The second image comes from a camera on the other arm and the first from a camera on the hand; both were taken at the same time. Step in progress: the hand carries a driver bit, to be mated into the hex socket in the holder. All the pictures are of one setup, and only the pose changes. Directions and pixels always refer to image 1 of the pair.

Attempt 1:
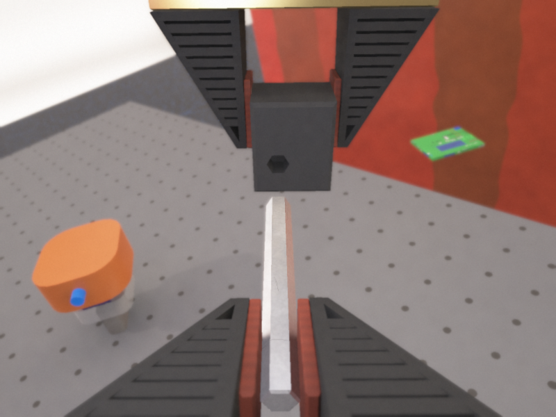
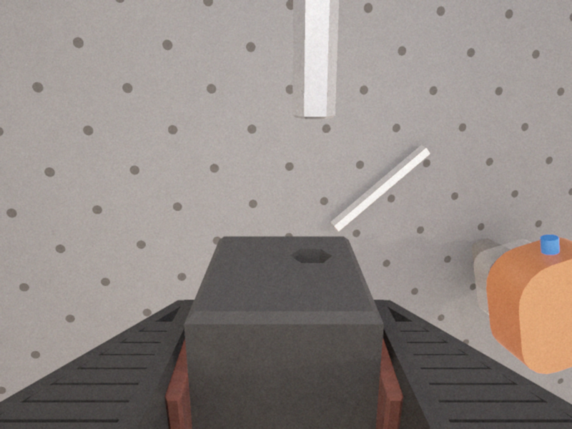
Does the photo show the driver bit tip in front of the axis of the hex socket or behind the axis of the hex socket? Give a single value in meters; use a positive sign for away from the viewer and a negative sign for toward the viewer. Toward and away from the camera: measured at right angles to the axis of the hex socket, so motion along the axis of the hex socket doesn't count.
0.0000
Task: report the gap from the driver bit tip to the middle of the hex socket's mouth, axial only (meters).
0.0269 m

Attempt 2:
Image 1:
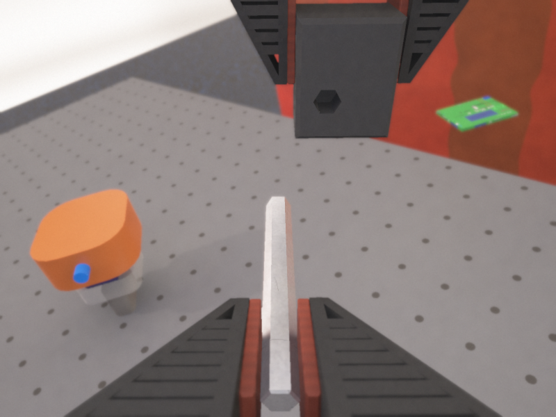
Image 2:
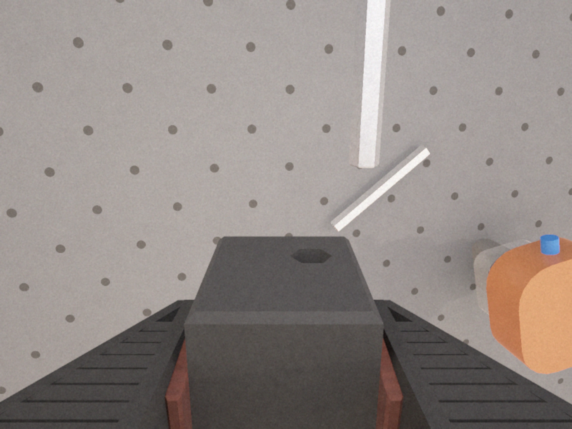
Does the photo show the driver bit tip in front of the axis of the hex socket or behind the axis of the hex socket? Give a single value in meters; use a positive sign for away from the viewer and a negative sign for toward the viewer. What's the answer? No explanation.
+0.0264
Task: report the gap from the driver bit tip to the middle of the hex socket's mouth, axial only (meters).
0.0128 m
